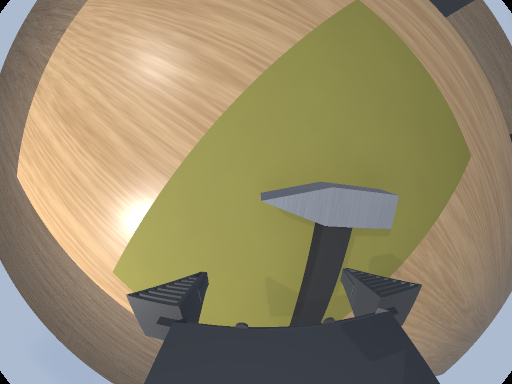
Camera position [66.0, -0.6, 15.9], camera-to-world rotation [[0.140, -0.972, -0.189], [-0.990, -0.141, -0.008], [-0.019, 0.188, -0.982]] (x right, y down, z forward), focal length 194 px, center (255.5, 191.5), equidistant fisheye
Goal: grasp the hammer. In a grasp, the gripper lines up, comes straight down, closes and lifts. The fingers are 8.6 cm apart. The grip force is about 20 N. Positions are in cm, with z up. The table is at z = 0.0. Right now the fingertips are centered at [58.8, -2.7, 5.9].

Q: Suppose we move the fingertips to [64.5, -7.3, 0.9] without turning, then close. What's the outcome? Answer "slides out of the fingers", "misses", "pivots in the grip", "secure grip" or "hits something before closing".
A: hits something before closing

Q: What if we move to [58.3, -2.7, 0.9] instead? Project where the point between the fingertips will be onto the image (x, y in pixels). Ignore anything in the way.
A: [271, 249]
